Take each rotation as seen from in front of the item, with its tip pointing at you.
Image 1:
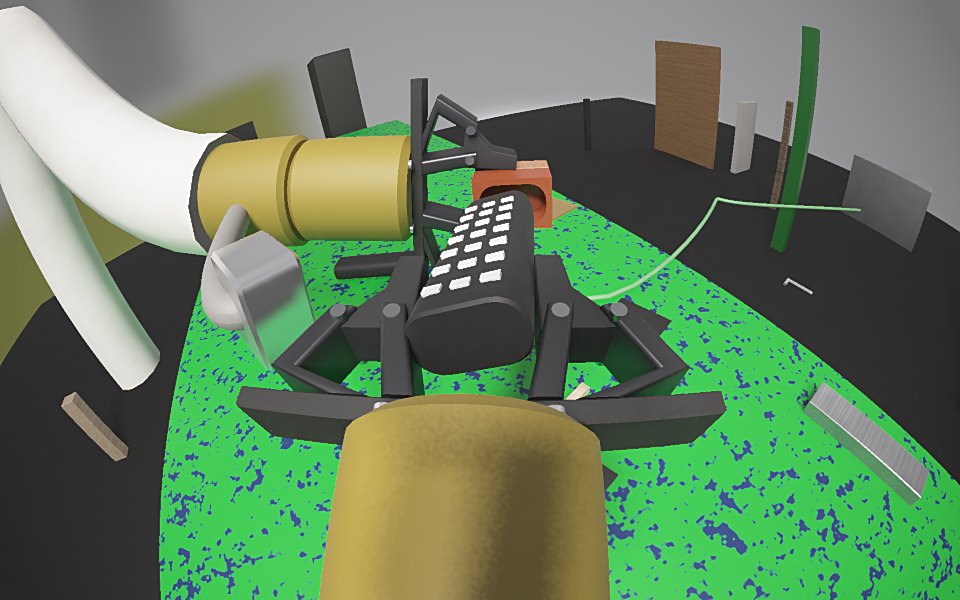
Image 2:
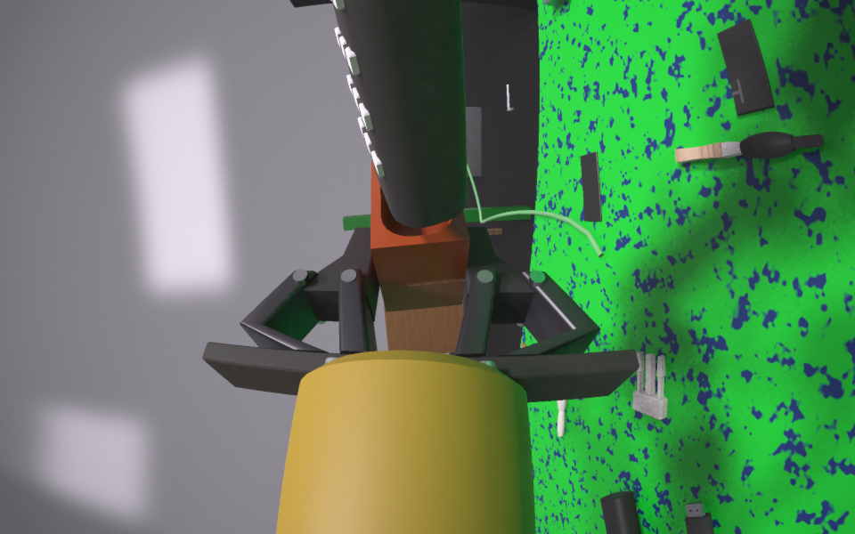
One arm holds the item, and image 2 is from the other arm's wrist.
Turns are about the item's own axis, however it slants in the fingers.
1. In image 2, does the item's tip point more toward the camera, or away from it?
away

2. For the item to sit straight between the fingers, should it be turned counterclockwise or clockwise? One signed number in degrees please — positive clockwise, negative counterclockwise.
-16
